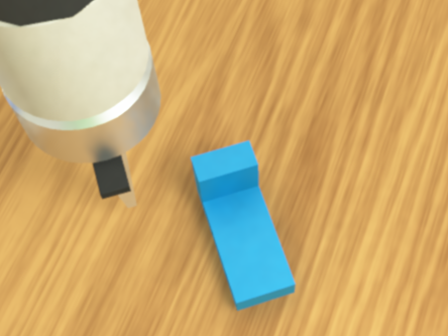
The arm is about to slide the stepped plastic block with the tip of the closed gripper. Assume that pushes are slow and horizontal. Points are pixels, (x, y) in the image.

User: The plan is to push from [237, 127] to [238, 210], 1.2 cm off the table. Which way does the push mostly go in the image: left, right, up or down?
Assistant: down

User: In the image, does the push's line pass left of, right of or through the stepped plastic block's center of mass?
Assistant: Through it

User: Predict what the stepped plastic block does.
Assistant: It slides along with almost no turn.
